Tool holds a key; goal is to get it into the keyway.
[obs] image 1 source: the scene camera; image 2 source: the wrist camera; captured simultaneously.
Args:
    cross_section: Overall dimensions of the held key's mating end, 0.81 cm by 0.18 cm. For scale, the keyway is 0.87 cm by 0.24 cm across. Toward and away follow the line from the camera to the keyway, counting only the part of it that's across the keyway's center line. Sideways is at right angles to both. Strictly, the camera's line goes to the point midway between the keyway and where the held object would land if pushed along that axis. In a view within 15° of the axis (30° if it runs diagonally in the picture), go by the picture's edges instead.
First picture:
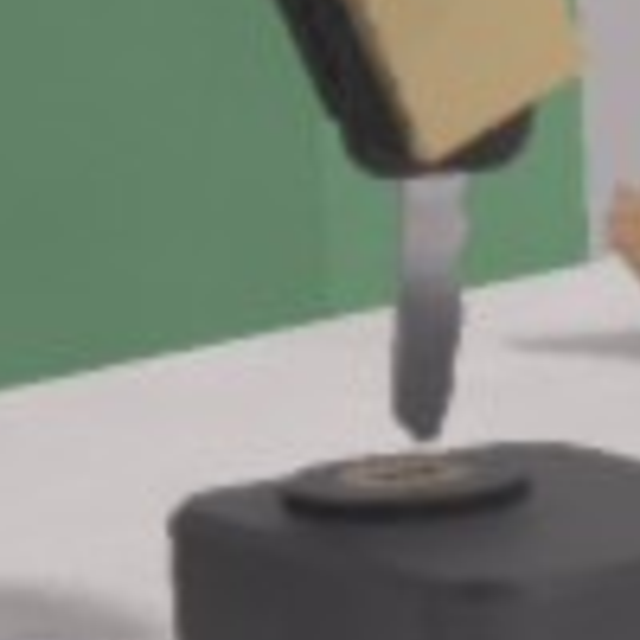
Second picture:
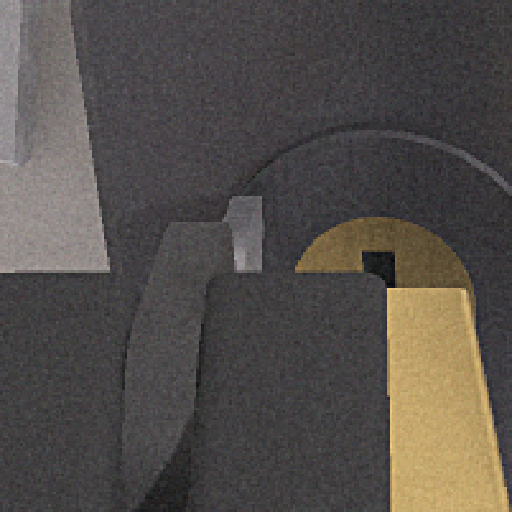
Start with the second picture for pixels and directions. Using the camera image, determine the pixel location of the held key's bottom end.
(250, 211)
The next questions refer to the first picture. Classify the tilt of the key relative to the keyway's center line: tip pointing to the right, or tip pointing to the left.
left
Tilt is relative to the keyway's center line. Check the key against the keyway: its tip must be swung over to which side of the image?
Right
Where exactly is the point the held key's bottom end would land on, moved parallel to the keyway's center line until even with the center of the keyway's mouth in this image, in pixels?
(425, 453)
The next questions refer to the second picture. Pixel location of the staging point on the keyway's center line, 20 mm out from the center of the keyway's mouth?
(332, 426)
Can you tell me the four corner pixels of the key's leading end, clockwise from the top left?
(237, 196), (262, 196), (263, 227), (238, 227)
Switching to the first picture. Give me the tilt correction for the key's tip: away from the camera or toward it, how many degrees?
Toward the camera, 9°
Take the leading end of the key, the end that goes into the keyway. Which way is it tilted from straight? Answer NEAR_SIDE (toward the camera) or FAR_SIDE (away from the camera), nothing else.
FAR_SIDE
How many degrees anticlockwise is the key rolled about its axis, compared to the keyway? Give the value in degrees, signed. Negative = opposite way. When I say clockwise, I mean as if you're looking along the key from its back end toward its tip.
-4
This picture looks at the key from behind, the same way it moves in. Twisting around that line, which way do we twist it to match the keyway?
Counterclockwise.
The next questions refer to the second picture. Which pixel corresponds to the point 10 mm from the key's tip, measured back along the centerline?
(240, 258)
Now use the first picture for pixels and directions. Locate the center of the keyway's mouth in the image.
(404, 474)
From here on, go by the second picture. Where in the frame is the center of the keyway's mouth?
(382, 305)
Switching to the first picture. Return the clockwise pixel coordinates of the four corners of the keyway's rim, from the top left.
(364, 478), (433, 467), (445, 470), (375, 482)
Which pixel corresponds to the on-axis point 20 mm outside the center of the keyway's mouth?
(394, 291)
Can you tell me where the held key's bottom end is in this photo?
(424, 440)
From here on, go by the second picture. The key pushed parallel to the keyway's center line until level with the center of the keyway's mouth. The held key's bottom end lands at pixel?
(255, 205)
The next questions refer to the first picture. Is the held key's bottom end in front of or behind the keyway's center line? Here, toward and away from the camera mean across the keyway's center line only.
behind
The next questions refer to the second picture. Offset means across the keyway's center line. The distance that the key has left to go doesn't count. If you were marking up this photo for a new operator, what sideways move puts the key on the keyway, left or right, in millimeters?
Right, 11.8 mm
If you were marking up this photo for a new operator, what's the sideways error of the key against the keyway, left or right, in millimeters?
Left, 11.8 mm
